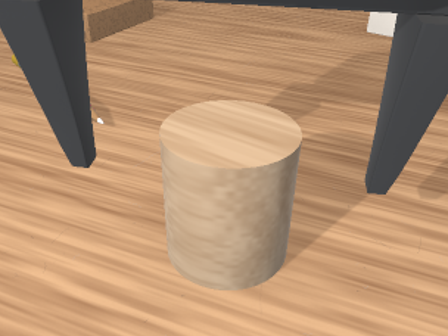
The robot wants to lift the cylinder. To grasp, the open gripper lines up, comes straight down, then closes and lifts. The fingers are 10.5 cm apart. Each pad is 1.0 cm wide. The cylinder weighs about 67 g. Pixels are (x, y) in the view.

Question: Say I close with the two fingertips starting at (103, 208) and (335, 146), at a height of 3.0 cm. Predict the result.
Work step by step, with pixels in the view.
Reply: Way in: clear.
The fingers overlap it by 2.5 cm from their tips.
Width at the pads: 5.0 cm
Once gripped, the pads press on it about 5° from head-on.
Weight: about 67 g
Center of mass: (228, 192), 0.7 cm horizontally from the middle of where it's gripped
The pads can hold that.
Answer: It's held firmly, and lifts cleanly.
